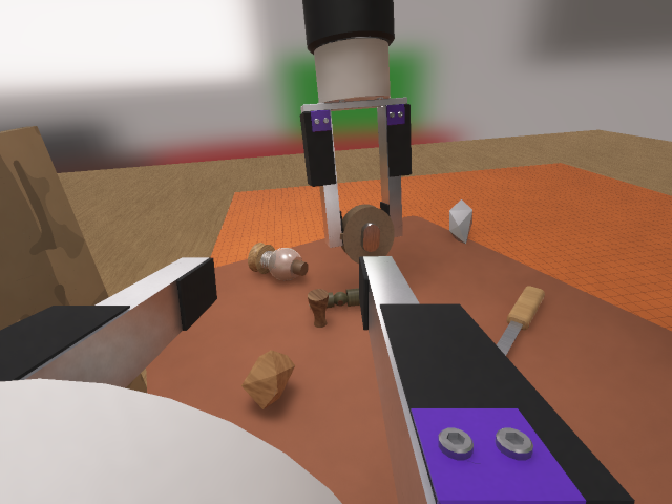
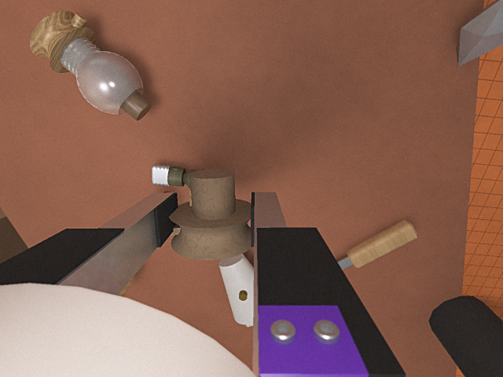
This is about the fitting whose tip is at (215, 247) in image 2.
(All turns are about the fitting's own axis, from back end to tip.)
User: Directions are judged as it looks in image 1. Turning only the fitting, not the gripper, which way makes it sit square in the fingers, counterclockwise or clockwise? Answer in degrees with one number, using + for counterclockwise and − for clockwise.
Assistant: 7.0

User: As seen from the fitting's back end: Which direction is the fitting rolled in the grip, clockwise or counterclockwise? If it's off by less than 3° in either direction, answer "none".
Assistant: Counterclockwise

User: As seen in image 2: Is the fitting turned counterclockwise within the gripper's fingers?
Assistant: Yes
